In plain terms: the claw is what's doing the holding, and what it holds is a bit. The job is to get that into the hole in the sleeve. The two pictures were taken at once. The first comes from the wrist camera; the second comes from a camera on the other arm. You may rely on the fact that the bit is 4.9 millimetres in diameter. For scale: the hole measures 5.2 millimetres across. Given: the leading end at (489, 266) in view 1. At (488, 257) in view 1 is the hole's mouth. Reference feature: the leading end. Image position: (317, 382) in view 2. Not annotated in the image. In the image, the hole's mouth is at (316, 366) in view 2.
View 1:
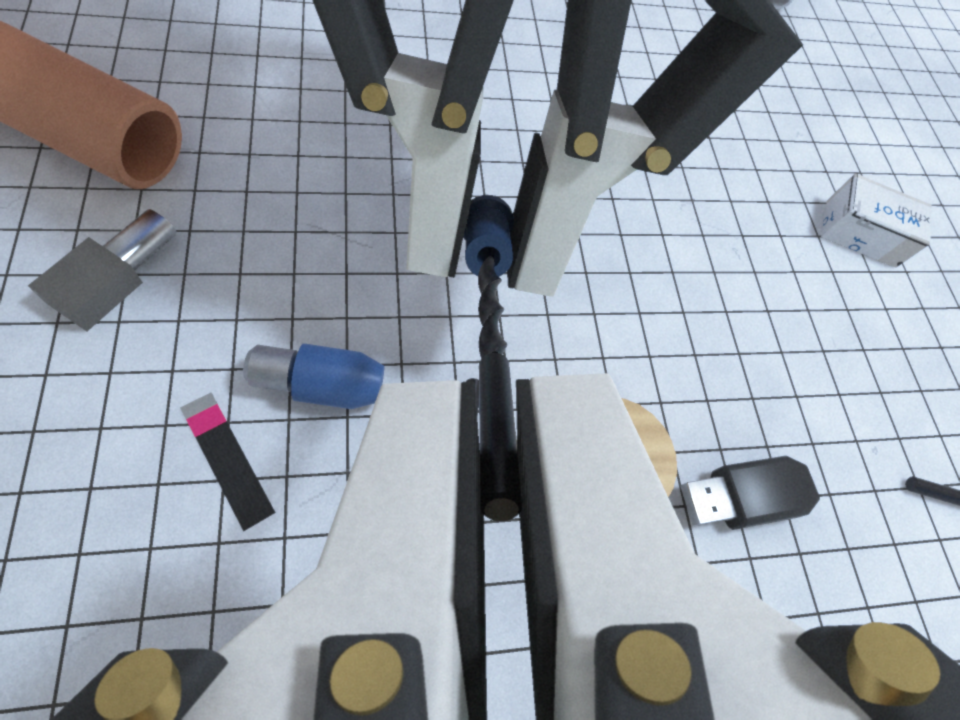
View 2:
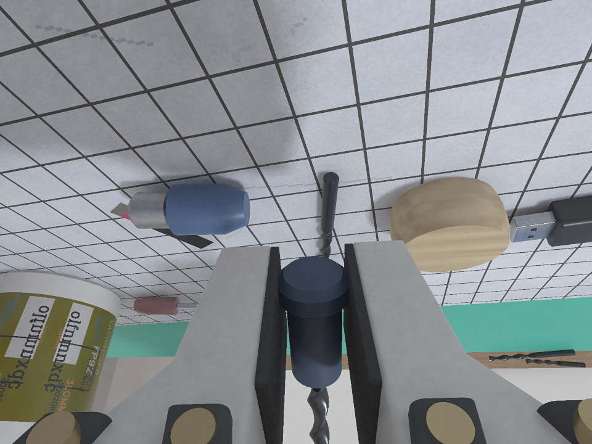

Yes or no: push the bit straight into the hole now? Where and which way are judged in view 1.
Yes. It's lined up and straight, so push it straight in.
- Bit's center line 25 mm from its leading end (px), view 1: (492, 325)
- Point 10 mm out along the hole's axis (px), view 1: (489, 277)
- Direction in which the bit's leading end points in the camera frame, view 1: [-0.01, -0.55, 0.83]
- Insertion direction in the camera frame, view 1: [-0.01, -0.55, 0.83]
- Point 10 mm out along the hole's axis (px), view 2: (317, 398)
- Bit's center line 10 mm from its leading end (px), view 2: (318, 412)
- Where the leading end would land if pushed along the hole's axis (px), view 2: (316, 366)
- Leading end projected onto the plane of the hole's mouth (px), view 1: (488, 257)
